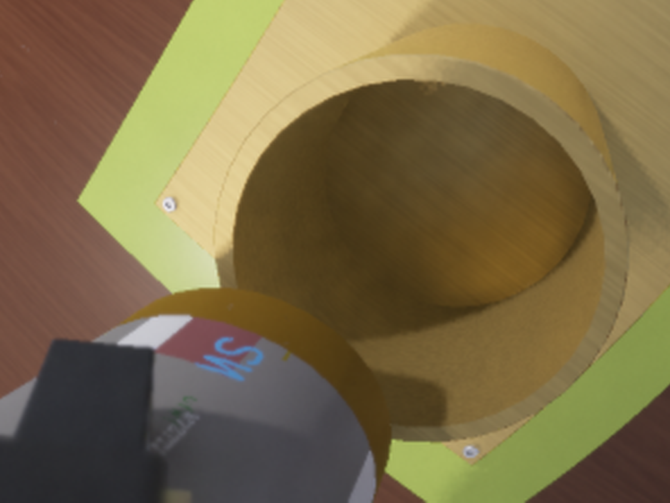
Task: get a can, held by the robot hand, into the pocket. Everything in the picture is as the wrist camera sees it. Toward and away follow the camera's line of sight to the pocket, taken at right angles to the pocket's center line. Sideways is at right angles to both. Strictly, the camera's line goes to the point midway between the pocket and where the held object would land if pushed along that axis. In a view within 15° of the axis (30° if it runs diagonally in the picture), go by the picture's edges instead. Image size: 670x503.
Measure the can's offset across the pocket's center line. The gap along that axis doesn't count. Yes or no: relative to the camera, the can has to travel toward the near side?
Yes

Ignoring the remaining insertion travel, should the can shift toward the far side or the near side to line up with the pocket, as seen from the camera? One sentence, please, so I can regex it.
It should shift toward the near side.

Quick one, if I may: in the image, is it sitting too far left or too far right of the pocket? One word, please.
left

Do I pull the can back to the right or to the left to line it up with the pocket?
right

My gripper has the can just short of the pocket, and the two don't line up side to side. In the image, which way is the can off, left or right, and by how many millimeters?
Left, 9 mm

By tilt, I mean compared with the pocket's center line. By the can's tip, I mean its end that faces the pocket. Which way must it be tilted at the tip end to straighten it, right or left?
right

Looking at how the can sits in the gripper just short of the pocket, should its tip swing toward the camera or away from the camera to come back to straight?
Its tip should swing 6° toward the camera.
